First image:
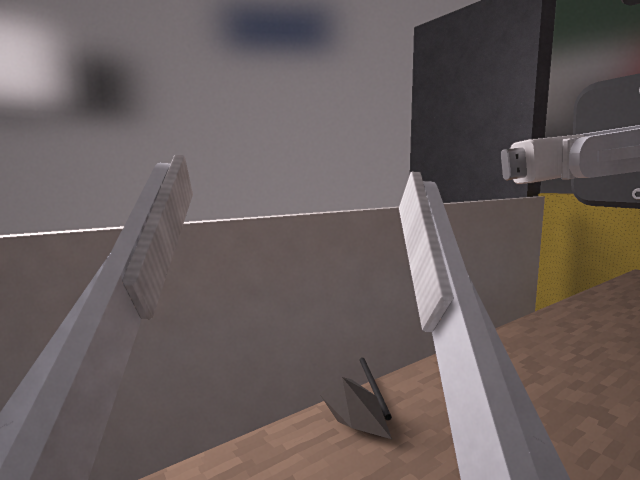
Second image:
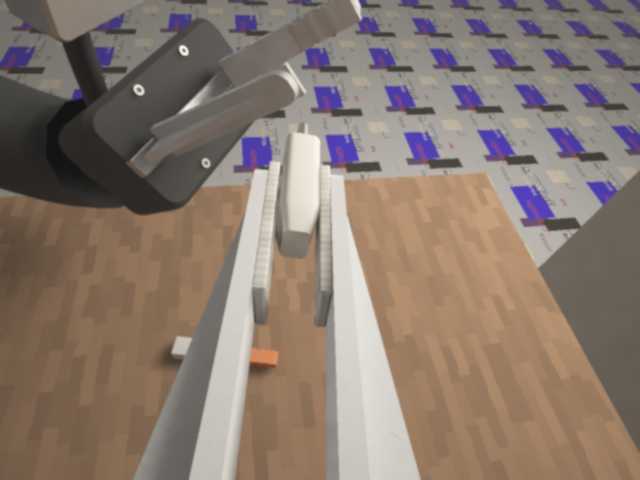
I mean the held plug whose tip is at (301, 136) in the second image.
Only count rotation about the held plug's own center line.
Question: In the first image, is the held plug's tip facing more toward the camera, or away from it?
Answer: Toward

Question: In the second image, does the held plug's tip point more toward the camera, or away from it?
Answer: Away

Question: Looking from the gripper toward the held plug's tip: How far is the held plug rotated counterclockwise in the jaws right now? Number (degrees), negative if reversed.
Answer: -6

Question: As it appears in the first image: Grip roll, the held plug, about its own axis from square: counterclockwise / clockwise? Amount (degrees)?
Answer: Counterclockwise, 6°
